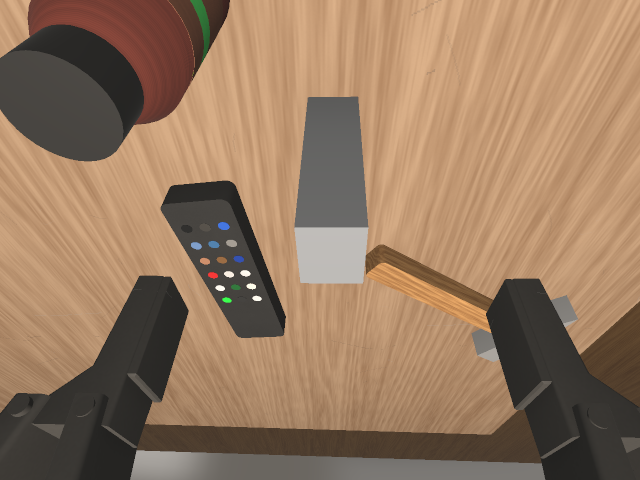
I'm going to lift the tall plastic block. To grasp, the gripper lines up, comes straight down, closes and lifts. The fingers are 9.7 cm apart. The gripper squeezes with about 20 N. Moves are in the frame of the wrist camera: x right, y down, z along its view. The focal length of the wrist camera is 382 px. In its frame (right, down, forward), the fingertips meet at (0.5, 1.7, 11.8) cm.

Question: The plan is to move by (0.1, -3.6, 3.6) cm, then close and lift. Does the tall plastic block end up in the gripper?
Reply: Yes

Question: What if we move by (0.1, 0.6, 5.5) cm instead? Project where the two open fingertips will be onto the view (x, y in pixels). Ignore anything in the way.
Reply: (226, 290) and (440, 292)

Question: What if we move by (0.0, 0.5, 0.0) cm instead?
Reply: (181, 310) and (494, 313)

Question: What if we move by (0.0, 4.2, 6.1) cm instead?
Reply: (227, 363) and (434, 366)

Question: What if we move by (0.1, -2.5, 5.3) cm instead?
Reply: (226, 222) and (442, 222)
